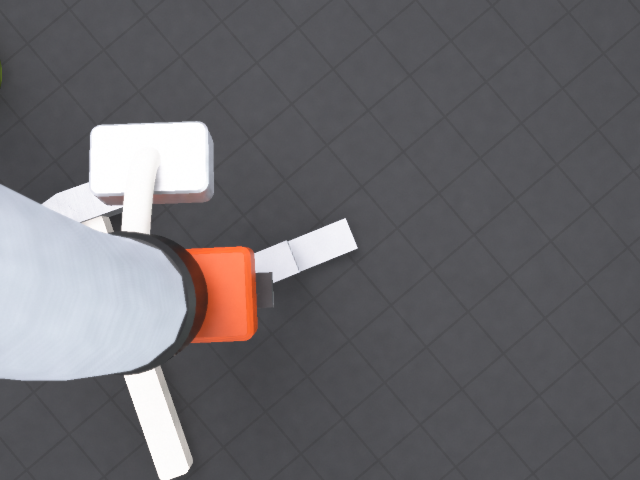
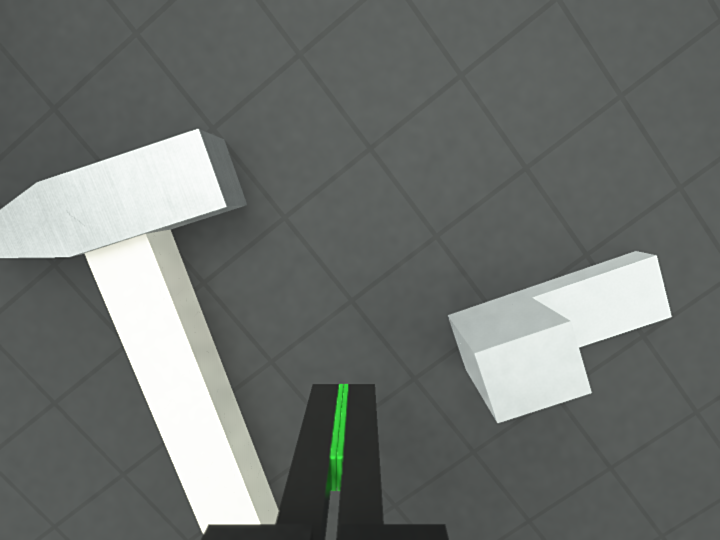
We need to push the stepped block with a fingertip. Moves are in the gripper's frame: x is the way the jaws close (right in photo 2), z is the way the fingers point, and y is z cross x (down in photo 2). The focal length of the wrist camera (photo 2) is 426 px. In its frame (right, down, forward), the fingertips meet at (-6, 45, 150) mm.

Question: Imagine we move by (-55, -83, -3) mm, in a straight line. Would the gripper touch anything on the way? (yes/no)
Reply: no

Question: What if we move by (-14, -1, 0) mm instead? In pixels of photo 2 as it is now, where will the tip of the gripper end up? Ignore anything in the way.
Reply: (304, 394)

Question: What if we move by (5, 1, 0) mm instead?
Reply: (358, 400)
